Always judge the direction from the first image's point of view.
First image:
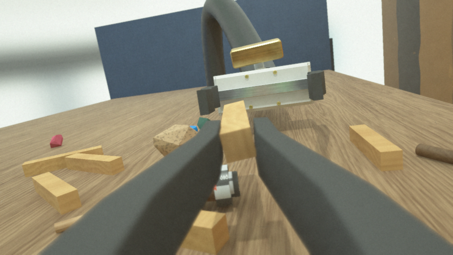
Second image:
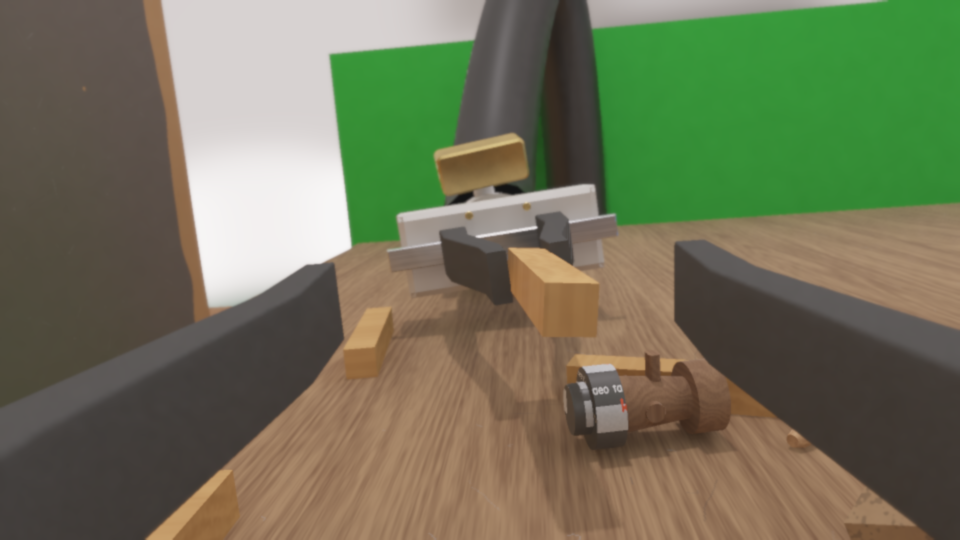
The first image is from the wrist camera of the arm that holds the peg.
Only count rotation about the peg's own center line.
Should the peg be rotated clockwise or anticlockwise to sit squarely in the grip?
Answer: clockwise

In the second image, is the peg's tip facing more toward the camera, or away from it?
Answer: toward
